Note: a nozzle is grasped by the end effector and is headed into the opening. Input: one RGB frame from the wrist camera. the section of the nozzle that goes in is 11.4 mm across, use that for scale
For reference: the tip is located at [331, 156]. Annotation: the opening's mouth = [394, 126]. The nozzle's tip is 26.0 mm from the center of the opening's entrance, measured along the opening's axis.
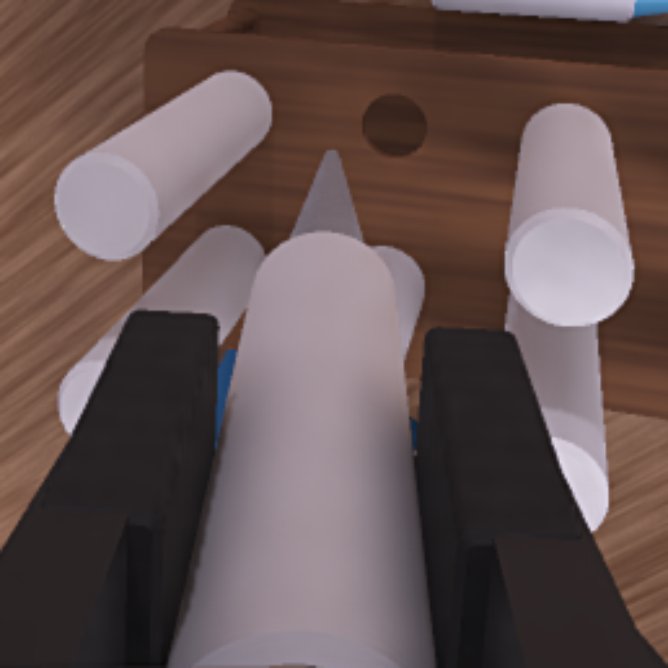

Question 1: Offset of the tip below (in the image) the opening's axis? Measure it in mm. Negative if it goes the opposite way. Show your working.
Tip at [331, 156], opening at [394, 126]
Gap along the axis ≈ 26.0 mm
Pushed straight in, it lands at [365, 114]
Its miss has a component of 10.5 px up in the image
Scale that way ≈ 5.34 px/mm
Offset = 10.5 / 5.34 = 2.0 mm
Answer: -2.0

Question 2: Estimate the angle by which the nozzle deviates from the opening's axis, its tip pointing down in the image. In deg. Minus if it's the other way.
0

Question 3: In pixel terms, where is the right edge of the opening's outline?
[427, 128]
